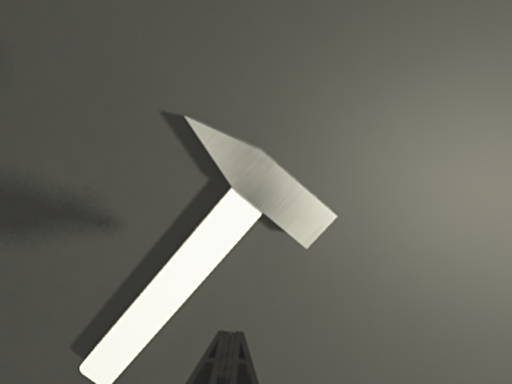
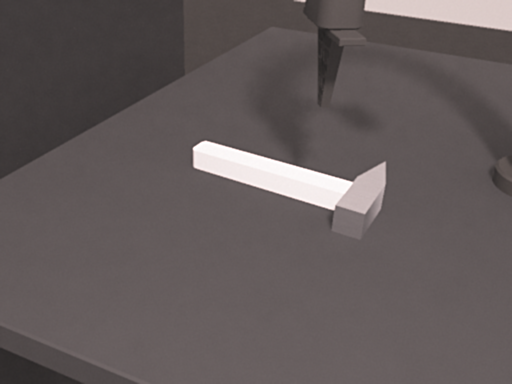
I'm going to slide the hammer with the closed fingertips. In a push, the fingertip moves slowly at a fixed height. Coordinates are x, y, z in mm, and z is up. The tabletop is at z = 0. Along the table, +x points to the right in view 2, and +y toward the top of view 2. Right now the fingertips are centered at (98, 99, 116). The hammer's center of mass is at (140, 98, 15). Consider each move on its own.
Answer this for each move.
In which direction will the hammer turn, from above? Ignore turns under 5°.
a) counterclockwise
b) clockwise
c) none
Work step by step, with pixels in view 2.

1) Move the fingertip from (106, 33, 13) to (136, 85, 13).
Center of mass: (353, 198)
Path: (327, 234) to (350, 206)
Looking along the push, its line passes 2 mm right of the center of mass.
That leaves almost no lever to turn it.
Answer: c

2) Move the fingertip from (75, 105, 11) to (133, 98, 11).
Center of mass: (353, 198)
Path: (290, 195) to (345, 200)
Looking along the push, its line passes 1 mm right of the center of mass.
The fingertip meets that side 69° from head-on, so it slides along it, and the force ends up left of the center of mass.
That turns it clockwise.
Answer: b

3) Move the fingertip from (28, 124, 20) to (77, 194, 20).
Center of mass: (353, 198)
Path: (246, 177) to (288, 150)
Looking along the push, its line passes 107 mm left of the center of mass.
Pushing on the left turns it clockwise.
Answer: b

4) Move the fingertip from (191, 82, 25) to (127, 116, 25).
Center of mass: (353, 198)
Path: (407, 200) to (340, 181)
Looking along the push, its line passes 9 mm right of the center of mass.
Pushing on the right turns it counterclockwise.
Answer: a

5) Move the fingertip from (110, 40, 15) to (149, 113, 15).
Center of mass: (353, 198)
Path: (331, 228) to (359, 190)
Looking along the push, its line passes 1 mm right of the center of mass.
That leaves almost no lever to turn it.
Answer: c

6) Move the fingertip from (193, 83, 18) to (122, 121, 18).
Center of mass: (353, 198)
Path: (407, 205) to (334, 184)
Looking along the push, its line passes 11 mm right of the center of mass.
Pushing on the right turns it counterclockwise.
Answer: a

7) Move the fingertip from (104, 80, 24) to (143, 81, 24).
Center of mass: (353, 198)
Path: (321, 198) to (360, 199)
Looking along the push, its line passes 18 mm right of the center of mass.
Pushing on the right turns it counterclockwise.
Answer: a

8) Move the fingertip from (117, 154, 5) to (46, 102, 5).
Center of mass: (353, 198)
Path: (324, 179) to (263, 200)
Looking along the push, its line passes 59 mm right of the center of mass.
Pushing on the right turns it counterclockwise.
Answer: a
